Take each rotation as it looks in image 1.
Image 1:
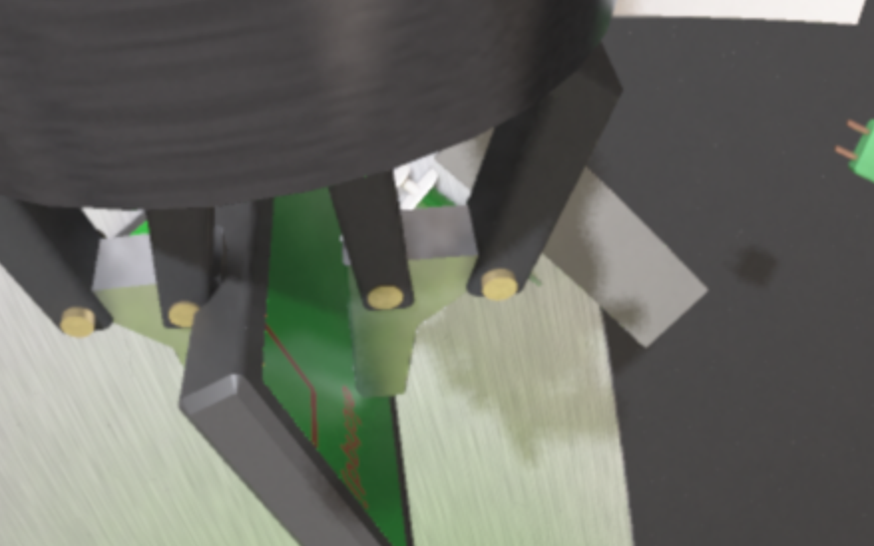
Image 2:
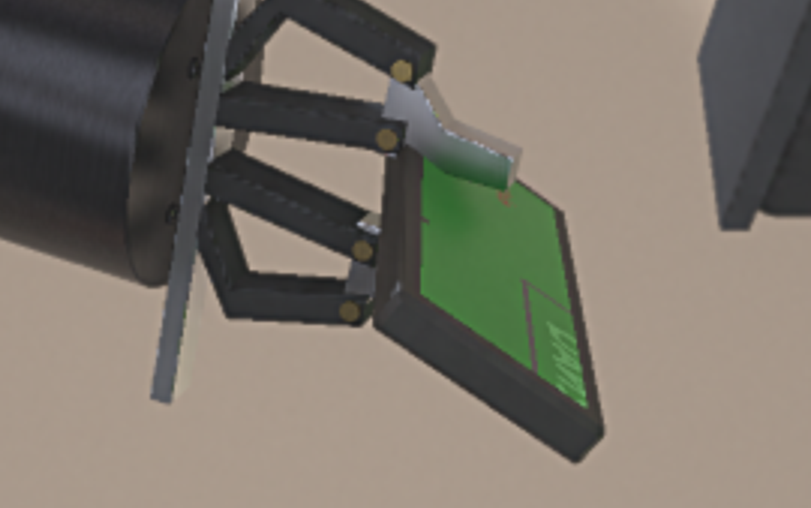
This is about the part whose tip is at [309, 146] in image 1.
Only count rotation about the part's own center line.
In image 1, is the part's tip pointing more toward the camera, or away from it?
away

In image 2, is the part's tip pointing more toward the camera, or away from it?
toward

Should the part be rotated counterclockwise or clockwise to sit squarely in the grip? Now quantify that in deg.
24.4 degrees clockwise
